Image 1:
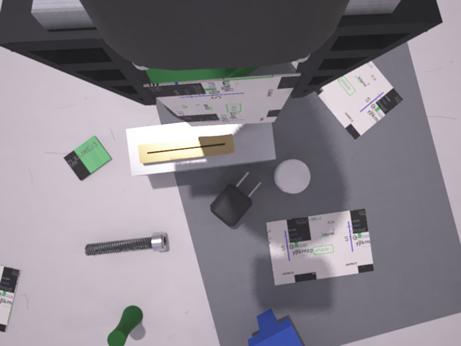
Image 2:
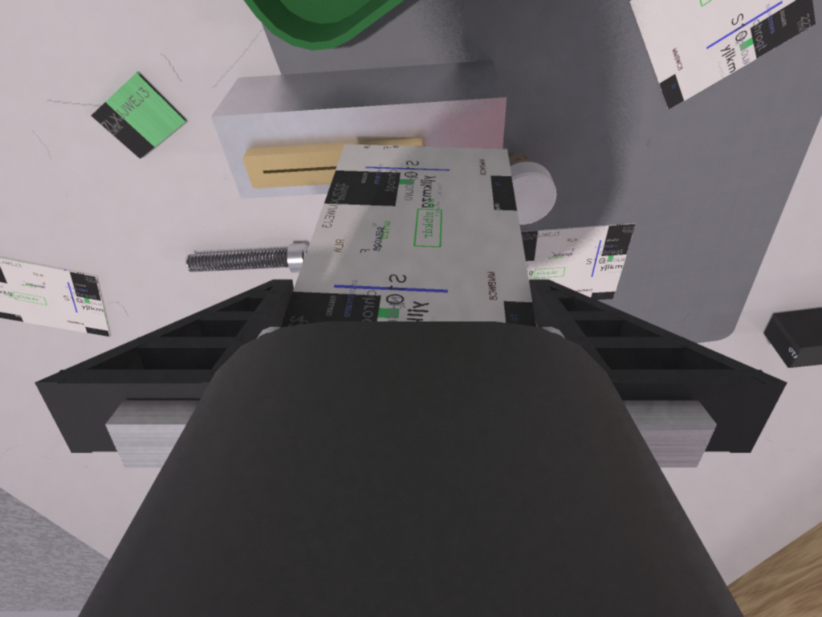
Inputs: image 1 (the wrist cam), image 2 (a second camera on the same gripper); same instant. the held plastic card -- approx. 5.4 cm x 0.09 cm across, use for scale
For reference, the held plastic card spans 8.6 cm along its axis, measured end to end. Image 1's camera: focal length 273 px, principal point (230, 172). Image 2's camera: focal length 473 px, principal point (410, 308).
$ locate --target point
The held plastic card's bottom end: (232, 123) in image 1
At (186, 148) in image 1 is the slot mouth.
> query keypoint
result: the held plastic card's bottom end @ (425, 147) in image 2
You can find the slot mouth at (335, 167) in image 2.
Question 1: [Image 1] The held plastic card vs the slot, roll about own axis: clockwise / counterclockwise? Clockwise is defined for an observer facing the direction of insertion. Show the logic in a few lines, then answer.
Across its tip, its midline runs from (193, 126) to (271, 121)
Matched to the slot, that would run from (193, 128) to (271, 118)
So it's rolled about 4° clockwise
So: clockwise
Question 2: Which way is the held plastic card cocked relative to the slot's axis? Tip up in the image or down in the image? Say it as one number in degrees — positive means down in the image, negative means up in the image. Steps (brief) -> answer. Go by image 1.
Tip at (232, 123)
50 mm back along its center line: (227, 105)
If it were straight, that would be at (234, 104)
The difference has a component of 0.5 px down in the image
At about 2.12 px/mm, that's 0.5 / 2.12 = 0.2 mm
Its rear end leans asin(0.2 / 50) = 0° that way
So: 0
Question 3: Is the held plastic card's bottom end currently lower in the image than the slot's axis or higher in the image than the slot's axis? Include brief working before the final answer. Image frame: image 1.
Tip at (232, 123), slot at (186, 148)
Gap along the axis ≈ 11.1 mm
Pushed straight in, it lands at (232, 126)
Its miss has a component of 21.8 px up in the image
Scale that way ≈ 1.44 px/mm
Offset = 21.8 / 1.44 = 15.1 mm
So: higher
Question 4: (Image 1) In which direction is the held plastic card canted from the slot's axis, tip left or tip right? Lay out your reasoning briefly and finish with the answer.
Tip at (232, 123)
50 mm back along its center line: (227, 105)
If it were straight, that would be at (234, 104)
The difference has a component of 6.9 px left
At about 2.12 px/mm, that's 6.9 / 2.12 = 3.3 mm
Its rear end leans asin(3.3 / 50) = 4° that way, so its tip points right
So: right
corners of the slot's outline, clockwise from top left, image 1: (148, 151), (223, 143), (223, 145), (148, 153)
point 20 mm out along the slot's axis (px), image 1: (181, 145)
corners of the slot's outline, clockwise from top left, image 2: (265, 170), (406, 161), (406, 165), (266, 173)
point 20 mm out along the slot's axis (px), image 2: (328, 197)
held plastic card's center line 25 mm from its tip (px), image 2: (421, 187)
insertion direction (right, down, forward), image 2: [0.00, -0.71, 0.71]
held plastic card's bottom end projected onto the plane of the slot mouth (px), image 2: (424, 132)
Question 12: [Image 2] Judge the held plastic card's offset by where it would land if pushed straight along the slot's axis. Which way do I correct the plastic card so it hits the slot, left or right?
left
